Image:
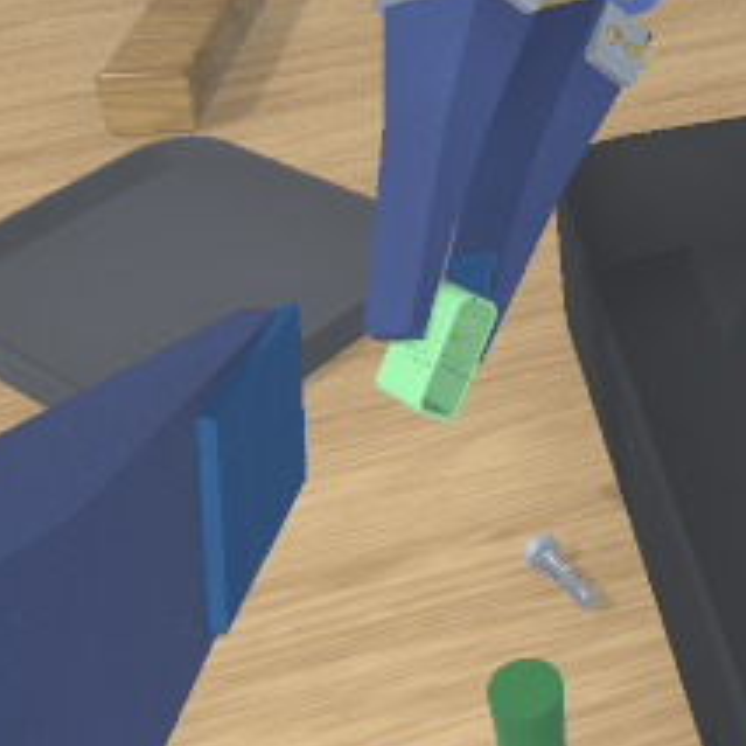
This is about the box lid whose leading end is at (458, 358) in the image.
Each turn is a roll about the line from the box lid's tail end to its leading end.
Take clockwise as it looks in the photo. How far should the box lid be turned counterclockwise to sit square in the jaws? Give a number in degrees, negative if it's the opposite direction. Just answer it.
-7.3
